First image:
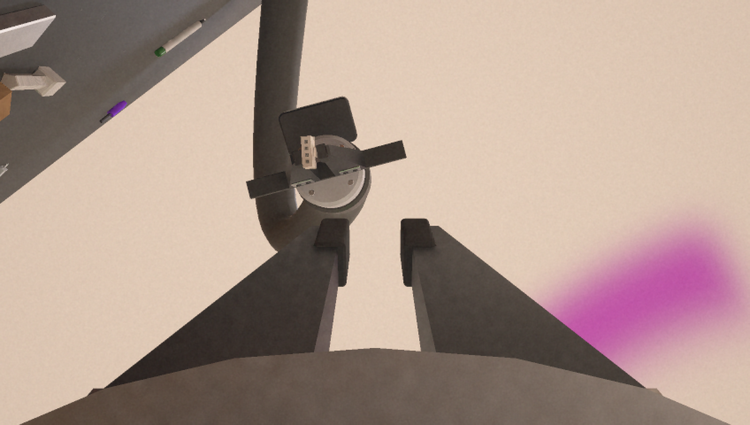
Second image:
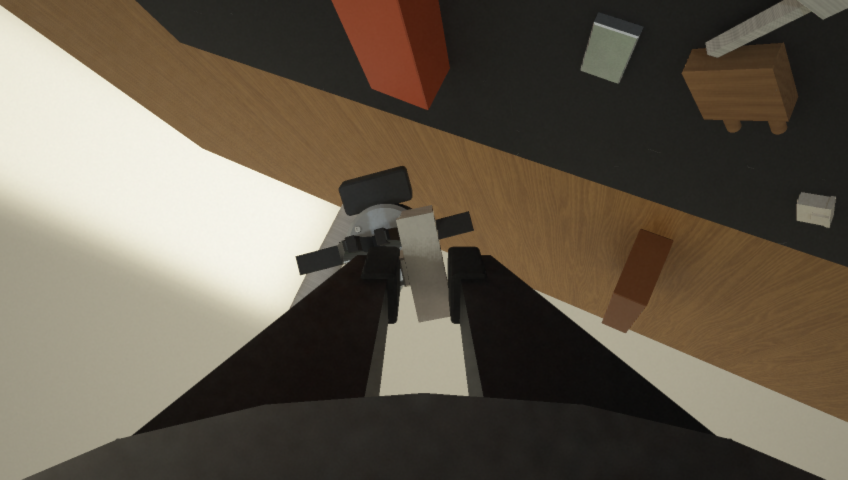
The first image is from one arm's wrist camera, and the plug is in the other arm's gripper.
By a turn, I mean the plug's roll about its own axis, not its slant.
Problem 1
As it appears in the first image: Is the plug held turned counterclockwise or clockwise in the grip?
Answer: Clockwise
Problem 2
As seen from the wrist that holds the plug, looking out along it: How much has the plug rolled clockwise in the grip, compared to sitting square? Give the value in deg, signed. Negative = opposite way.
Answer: -12
